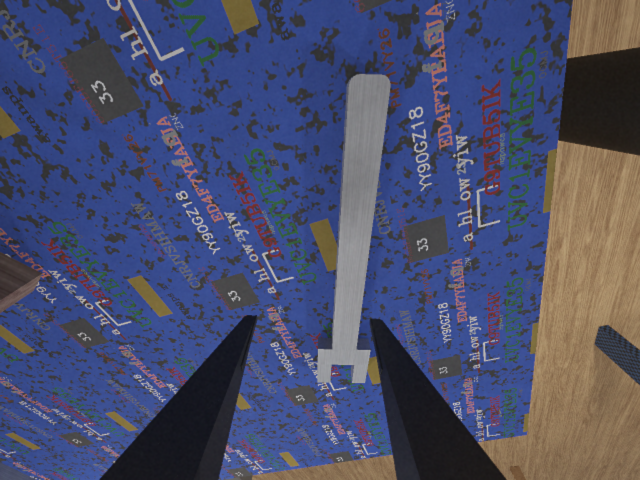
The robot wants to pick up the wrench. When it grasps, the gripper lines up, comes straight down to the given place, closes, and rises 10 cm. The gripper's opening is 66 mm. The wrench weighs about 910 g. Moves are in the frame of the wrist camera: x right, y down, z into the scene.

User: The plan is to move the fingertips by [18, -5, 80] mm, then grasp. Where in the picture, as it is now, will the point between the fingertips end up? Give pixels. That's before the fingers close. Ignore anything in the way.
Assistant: [336, 285]

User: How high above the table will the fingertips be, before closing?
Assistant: 8 mm

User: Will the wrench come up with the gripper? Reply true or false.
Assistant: true
